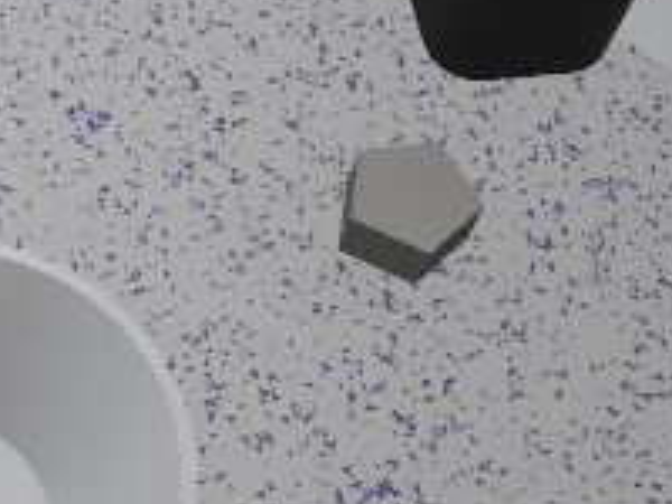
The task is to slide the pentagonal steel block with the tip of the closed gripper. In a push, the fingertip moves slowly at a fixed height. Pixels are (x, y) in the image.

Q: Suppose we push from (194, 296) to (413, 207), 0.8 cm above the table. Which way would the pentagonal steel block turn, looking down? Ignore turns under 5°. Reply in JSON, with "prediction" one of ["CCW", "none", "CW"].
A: {"prediction": "none"}
